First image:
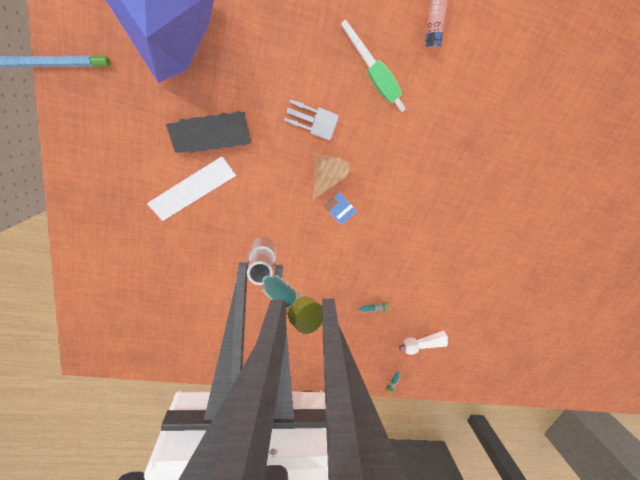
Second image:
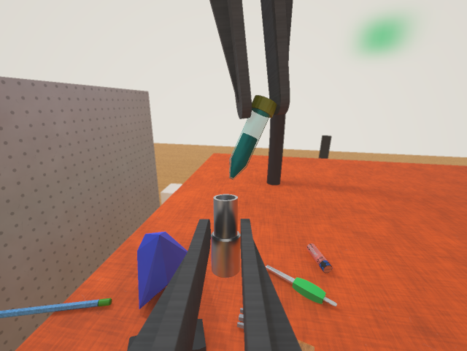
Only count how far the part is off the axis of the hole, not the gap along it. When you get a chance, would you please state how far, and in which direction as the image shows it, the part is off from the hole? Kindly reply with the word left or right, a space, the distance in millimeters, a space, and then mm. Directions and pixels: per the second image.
right 2.8 mm
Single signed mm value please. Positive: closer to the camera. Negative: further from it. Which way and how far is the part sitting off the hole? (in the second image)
-1.3
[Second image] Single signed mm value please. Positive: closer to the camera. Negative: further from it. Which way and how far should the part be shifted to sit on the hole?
1.3
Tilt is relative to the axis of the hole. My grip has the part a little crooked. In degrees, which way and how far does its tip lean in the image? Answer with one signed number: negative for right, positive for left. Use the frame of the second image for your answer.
24°
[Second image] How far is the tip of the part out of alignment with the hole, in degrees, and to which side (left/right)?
24 degrees, left
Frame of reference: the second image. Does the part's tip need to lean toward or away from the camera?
It needs to lean away from the camera.
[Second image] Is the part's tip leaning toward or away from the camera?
It's leaning toward the camera.
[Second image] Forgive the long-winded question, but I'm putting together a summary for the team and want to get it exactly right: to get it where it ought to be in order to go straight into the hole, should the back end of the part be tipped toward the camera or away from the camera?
Toward
